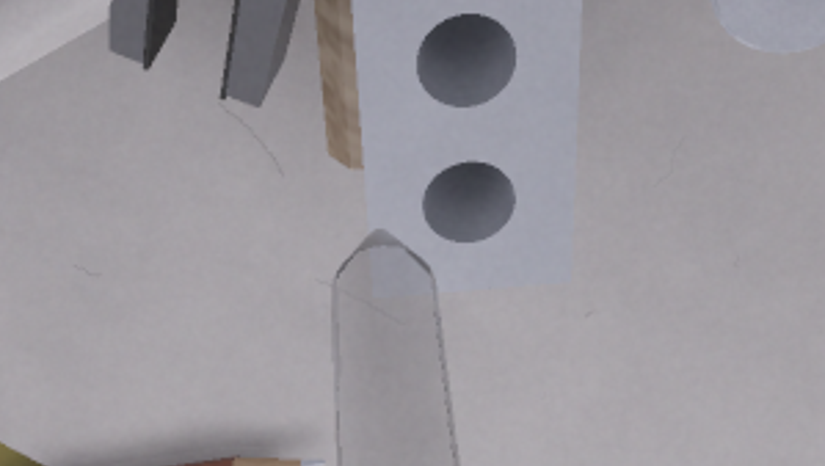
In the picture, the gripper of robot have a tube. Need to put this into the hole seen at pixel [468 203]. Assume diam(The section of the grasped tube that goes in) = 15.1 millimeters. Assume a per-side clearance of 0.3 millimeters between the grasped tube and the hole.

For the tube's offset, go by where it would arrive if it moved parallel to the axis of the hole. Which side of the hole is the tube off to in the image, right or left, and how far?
Left, 14.6 mm
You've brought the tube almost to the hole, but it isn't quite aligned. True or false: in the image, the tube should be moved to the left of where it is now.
False
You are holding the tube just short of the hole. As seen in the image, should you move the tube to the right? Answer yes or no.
Yes
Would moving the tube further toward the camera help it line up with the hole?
No
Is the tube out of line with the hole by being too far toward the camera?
Yes
